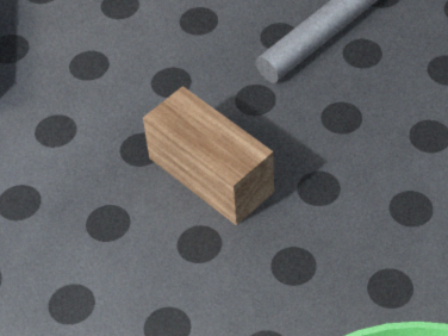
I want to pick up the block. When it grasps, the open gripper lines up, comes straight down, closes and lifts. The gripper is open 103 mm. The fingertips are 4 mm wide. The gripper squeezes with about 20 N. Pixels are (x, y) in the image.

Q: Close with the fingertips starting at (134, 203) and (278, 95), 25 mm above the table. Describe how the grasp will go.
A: It's held firmly, and lifts cleanly.
